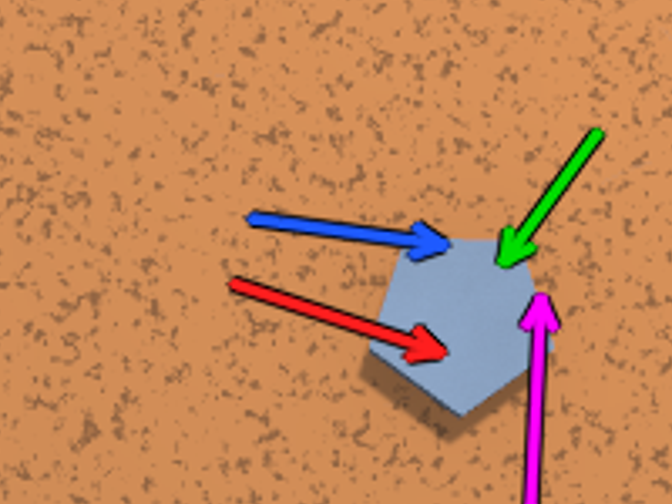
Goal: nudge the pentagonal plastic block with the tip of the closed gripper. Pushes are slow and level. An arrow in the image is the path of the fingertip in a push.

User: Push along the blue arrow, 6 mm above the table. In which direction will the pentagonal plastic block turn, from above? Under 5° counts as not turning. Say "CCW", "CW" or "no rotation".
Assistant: CW
